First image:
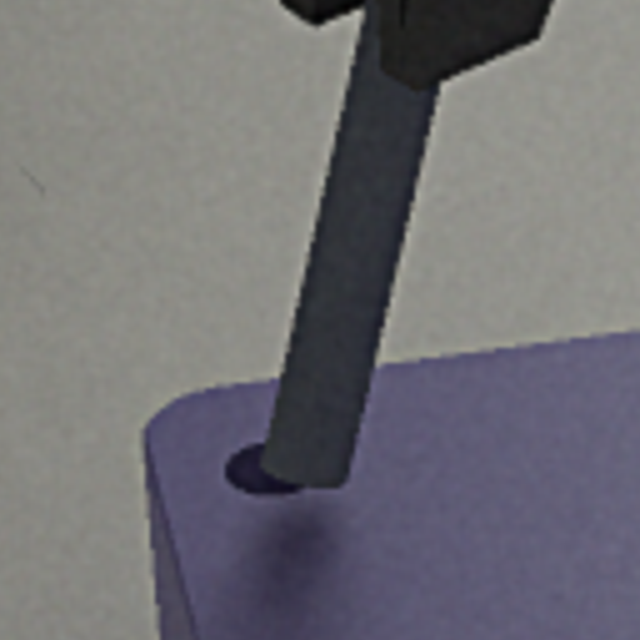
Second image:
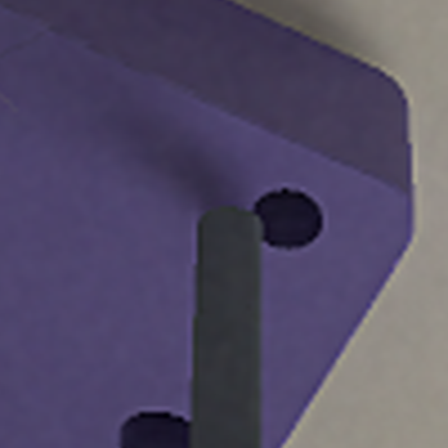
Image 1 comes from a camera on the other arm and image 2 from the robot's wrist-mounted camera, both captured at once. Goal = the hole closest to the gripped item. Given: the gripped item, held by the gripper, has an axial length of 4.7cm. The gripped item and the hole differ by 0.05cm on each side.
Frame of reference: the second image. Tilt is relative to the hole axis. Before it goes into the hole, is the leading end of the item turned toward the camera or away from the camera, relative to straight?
toward

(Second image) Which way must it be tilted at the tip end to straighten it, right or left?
right

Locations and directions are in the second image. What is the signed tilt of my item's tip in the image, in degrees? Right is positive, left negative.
-6°

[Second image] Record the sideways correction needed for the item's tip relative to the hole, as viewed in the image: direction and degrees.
Right, 6°

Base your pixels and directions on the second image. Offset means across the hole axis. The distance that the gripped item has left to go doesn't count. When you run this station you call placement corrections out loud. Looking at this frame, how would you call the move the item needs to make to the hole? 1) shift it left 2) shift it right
2

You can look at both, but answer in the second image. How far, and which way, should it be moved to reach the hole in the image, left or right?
5.6 mm right
